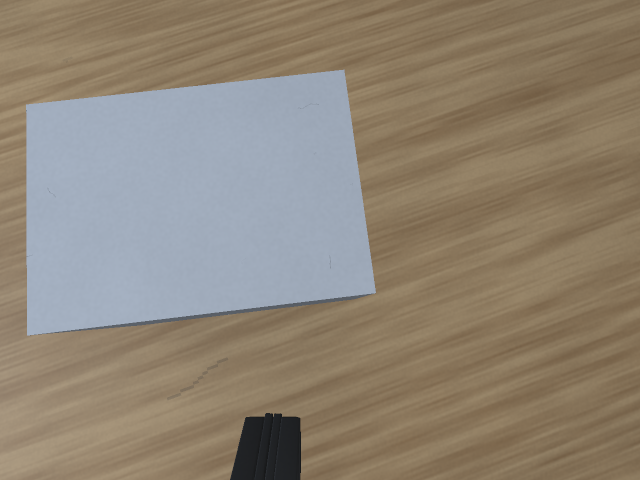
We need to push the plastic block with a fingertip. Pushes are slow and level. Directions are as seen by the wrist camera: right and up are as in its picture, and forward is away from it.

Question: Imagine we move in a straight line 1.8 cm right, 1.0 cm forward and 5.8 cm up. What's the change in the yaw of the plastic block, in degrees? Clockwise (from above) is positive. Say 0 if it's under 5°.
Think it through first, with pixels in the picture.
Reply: The push goes from (274, 434) to (349, 187).
In the picture, it goes mostly up.
The center of mass is at (223, 221). Projected to the push's height, it's at (235, 232).
The push's line passes right of the center of mass.
Pushing up, right of the center of mass, turns it counterclockwise.
Answer: -45
